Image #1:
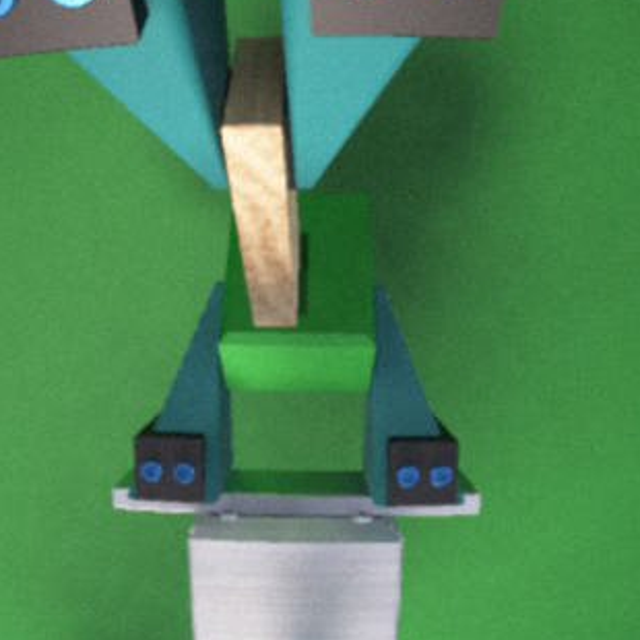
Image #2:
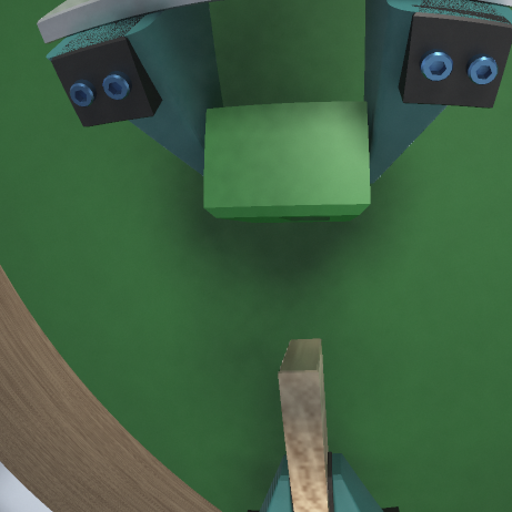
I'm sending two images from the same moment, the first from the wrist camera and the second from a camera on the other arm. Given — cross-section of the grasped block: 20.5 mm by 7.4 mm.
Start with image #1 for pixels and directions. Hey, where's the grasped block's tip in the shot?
(277, 280)
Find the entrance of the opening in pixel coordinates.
(283, 271)
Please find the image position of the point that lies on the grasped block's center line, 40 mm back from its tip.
(260, 113)
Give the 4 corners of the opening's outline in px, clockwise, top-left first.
(262, 231), (308, 232), (307, 315), (256, 314)
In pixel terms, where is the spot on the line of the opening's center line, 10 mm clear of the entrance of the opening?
(283, 245)
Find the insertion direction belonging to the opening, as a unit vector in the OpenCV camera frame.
[-0.03, 0.57, 0.82]
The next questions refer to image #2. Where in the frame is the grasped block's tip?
(302, 352)
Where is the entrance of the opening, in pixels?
(307, 218)
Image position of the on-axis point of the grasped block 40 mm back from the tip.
(314, 497)
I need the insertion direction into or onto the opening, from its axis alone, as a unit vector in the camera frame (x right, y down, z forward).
[-0.02, -1.00, 0.00]
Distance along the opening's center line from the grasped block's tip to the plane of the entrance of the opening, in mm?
28.5 mm
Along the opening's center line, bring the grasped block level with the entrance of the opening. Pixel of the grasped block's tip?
(299, 214)
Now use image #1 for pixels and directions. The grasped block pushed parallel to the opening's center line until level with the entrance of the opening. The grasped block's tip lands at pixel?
(281, 355)
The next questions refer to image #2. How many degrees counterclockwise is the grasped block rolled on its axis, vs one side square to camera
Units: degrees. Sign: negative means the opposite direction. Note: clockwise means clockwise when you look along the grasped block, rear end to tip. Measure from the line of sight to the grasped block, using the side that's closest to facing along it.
6
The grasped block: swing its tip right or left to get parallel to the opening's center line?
Right
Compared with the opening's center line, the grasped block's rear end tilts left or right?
Right
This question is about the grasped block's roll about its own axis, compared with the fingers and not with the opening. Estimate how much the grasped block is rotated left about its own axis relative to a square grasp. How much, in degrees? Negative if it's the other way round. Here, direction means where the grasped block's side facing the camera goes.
0
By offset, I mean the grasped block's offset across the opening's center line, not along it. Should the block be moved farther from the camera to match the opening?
Yes
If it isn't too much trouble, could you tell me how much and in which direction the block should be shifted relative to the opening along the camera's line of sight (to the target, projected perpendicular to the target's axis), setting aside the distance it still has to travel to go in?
22.9 mm away from the camera
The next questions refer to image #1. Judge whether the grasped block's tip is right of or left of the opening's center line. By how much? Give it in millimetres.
Left, 1.3 mm
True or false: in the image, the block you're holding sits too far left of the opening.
True
